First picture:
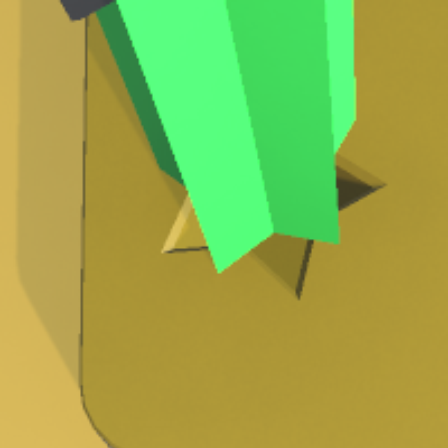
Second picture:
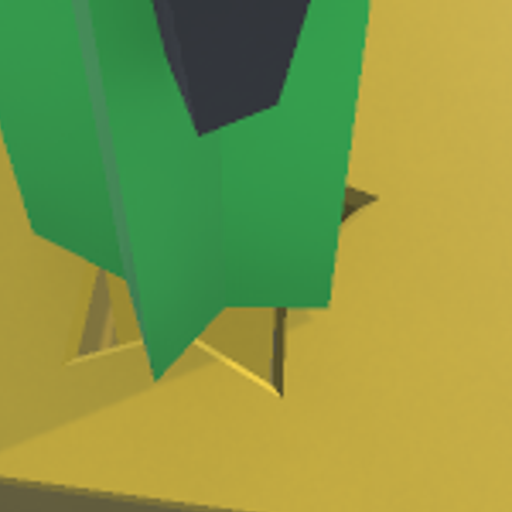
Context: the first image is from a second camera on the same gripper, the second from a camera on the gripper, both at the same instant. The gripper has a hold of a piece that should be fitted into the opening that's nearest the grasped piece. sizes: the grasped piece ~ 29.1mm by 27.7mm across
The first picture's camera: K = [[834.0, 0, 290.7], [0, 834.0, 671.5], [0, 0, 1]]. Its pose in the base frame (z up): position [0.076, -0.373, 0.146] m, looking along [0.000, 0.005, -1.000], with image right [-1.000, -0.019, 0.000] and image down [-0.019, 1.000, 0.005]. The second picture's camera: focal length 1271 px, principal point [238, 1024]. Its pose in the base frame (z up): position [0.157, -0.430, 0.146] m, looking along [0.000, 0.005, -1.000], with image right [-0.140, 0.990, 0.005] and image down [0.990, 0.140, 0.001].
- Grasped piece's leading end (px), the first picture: [262, 175]
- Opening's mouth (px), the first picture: [262, 181]
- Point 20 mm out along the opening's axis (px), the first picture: [257, 87]
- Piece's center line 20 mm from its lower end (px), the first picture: [242, 78]
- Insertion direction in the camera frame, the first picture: [0.00, 0.00, 1.00]
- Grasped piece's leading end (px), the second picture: [192, 220]
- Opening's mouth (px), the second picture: [193, 230]
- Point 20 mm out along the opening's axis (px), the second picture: [185, 75]
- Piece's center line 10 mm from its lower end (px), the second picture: [188, 158]
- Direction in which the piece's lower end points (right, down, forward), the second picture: [0.01, -0.09, 1.00]
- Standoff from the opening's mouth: 1.5 mm
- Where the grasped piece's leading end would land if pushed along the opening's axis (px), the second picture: [193, 230]
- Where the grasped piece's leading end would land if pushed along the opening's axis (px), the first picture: [262, 181]

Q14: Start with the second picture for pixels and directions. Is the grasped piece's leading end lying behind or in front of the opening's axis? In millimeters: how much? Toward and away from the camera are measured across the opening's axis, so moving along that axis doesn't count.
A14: 0.0 mm

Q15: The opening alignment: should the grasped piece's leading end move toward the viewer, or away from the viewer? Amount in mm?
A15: 0.0 mm

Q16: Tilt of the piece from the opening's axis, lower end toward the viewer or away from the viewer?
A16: Away

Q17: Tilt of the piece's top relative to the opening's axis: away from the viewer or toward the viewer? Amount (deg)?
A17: 5° toward

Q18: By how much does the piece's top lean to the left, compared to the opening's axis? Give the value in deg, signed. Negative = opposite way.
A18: 1

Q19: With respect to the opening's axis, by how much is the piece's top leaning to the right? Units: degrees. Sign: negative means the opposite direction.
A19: -1
